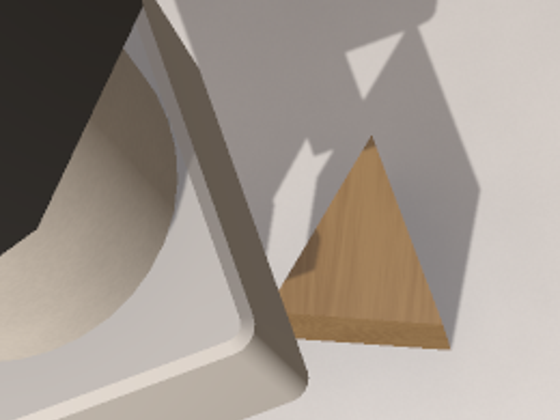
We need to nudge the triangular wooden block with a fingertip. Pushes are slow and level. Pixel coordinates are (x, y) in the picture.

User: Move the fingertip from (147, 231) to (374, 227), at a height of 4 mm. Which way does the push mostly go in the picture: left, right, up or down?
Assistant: right

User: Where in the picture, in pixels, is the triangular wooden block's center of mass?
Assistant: (368, 273)

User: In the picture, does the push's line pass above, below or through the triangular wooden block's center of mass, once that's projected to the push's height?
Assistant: Above it

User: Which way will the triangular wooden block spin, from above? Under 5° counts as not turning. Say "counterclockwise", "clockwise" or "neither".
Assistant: clockwise
